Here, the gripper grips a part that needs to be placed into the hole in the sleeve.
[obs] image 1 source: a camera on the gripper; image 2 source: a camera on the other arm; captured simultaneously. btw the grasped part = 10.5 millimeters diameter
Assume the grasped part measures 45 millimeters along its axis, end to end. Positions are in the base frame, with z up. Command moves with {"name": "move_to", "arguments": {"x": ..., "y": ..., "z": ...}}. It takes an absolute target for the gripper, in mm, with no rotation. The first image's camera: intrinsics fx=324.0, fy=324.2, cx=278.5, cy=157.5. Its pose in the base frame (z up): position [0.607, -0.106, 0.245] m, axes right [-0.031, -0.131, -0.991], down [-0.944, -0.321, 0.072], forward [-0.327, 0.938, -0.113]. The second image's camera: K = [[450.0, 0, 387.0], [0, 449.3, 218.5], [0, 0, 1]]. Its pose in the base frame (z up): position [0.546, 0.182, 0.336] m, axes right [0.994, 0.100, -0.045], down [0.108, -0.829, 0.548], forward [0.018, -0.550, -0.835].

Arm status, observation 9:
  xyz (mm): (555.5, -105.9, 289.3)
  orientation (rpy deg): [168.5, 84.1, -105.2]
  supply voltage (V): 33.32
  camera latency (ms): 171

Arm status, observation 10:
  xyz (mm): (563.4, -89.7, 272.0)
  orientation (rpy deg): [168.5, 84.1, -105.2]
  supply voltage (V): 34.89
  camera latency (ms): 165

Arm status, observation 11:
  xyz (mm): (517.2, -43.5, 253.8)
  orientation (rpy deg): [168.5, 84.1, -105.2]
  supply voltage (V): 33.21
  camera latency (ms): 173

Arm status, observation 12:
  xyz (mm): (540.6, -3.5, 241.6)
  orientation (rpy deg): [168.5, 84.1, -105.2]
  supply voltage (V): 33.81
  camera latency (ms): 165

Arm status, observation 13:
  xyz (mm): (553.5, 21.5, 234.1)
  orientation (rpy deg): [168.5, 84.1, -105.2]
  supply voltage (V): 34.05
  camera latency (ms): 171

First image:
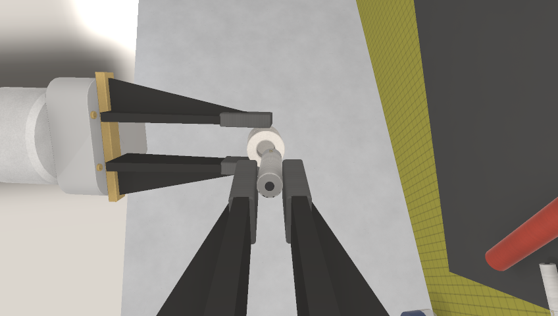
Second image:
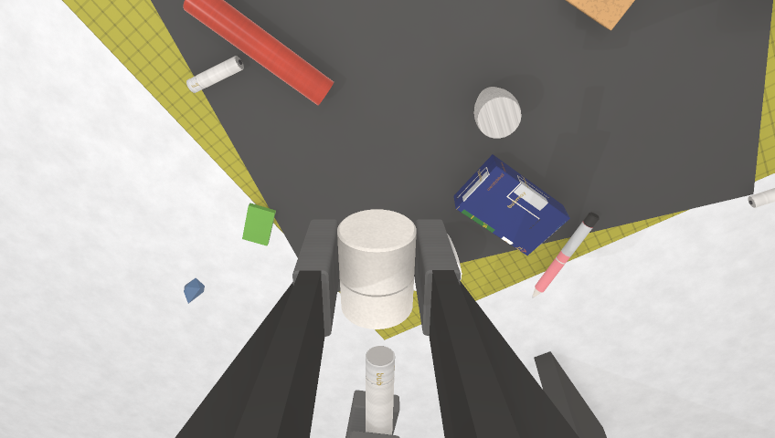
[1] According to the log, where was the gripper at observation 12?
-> (540.6, -3.5, 241.6)
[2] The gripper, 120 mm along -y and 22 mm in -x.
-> {"name": "move_to", "arguments": {"x": 531.5, "y": -98.5, "z": 234.1}}
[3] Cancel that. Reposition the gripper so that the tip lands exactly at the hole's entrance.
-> {"name": "move_to", "arguments": {"x": 550.2, "y": 46.5, "z": 234.9}}
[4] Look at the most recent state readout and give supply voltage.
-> 34.05 V
